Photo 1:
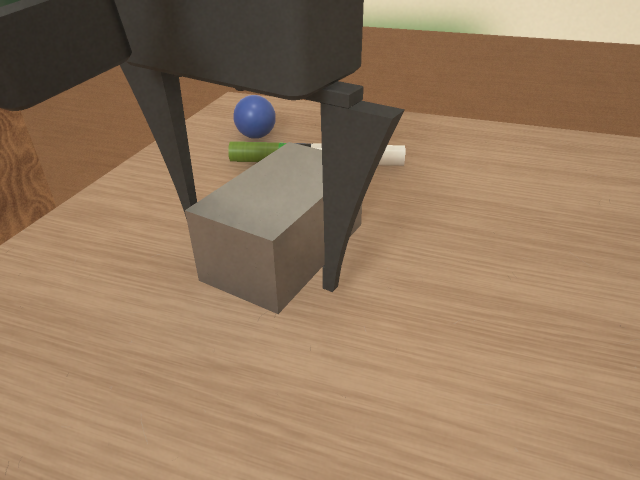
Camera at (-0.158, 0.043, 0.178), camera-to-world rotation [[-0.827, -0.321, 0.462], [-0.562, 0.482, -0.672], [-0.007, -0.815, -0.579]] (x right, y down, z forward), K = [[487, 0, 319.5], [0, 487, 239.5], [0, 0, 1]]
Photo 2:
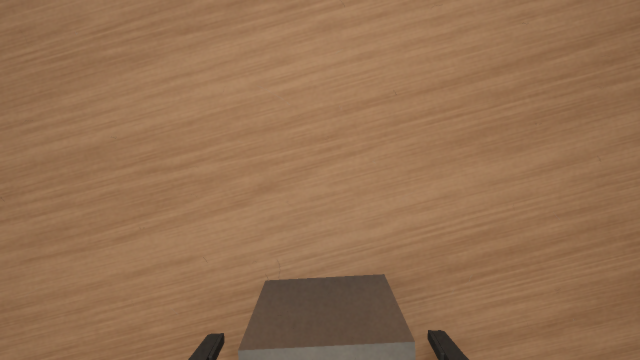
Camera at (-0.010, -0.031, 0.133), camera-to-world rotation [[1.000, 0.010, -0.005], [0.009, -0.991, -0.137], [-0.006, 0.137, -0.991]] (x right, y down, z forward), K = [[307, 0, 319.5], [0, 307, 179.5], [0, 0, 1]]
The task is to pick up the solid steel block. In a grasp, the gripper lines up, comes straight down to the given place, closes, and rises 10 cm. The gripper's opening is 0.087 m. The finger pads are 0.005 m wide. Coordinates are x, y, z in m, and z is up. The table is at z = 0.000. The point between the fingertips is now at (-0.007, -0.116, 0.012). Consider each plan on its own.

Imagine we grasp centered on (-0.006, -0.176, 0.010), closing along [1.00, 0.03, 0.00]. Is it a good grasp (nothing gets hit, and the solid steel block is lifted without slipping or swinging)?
No

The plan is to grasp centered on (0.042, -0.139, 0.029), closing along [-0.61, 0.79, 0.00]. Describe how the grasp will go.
A finger hits the solid steel block on the way in.
